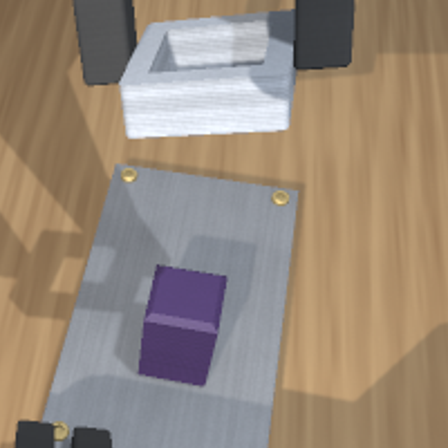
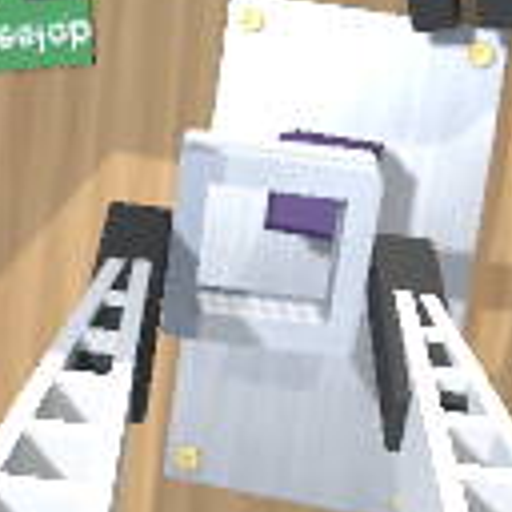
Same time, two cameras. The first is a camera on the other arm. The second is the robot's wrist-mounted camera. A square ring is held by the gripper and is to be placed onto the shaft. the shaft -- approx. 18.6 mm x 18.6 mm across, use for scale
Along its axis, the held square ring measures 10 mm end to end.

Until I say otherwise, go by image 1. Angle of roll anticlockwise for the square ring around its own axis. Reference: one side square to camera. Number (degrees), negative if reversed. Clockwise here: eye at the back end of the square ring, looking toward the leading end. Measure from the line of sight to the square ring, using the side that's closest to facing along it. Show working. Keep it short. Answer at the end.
Across its leading end, its midline runs from (140, 104) to (293, 94)
Square to the camera, that would run from (138, 109) to (293, 89)
So it's rolled about 9° clockwise
=> -9
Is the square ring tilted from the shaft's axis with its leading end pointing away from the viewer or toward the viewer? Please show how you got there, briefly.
If it were straight, the square ring would be seen about 52° from end-on
It's seen about 66° from end-on
Its back end leans 66 - 52 = 14° away from the viewer, so its leading end points toward the viewer
=> toward
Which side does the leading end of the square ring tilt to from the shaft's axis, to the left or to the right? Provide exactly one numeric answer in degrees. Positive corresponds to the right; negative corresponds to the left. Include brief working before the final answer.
Leading end at (214, 99)
10 mm back along its center line: (211, 46)
If it were straight, that would be at (222, 53)
The difference has a component of 11.8 px to the left
At about 5.59 px/mm, that's 11.8 / 5.59 = 2.1 mm
Its back end leans asin(2.1 / 10) = 12° that way, so its leading end points to the right
=> 12
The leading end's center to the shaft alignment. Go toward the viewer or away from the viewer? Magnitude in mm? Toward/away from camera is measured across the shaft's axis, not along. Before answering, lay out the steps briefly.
Leading end at (214, 99), shaft at (187, 294)
Gap along the axis ≈ 58.0 mm
Pushed straight on, it lands at (182, 289)
Its miss has a component of 3.6 px away from the viewer
Scale that way ≈ 3.12 px/mm
Offset = 3.6 / 3.12 = 1.2 mm
=> toward, 1.2 mm
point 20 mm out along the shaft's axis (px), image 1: (196, 240)
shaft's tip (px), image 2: (315, 190)
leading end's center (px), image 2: (268, 231)
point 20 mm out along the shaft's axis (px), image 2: (300, 200)
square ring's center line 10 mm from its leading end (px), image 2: (269, 256)
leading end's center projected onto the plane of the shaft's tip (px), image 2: (321, 197)
